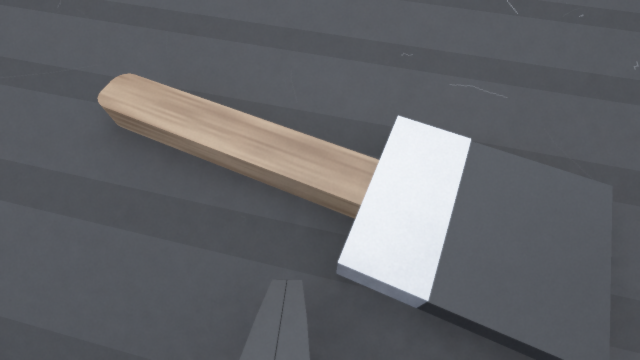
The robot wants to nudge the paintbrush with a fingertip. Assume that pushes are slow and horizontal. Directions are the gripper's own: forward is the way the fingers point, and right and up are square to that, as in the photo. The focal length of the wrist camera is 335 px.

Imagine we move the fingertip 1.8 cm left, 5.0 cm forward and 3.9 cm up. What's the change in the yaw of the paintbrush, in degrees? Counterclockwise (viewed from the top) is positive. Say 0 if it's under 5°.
-14

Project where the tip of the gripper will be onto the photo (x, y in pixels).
(249, 115)

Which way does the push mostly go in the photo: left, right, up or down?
up

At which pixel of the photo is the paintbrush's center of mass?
(378, 193)

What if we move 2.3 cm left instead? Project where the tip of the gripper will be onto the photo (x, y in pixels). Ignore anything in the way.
(208, 292)
